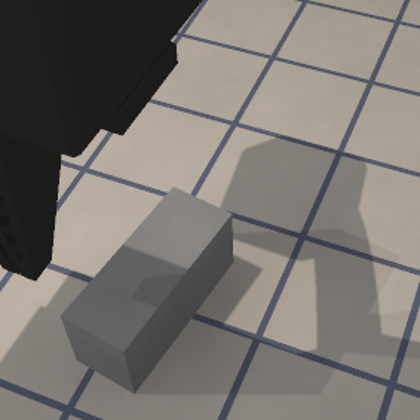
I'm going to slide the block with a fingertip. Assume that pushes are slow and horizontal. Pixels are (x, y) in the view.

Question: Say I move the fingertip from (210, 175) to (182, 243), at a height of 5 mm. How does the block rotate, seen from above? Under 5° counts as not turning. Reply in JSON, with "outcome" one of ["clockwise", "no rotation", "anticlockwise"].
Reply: {"outcome": "no rotation"}
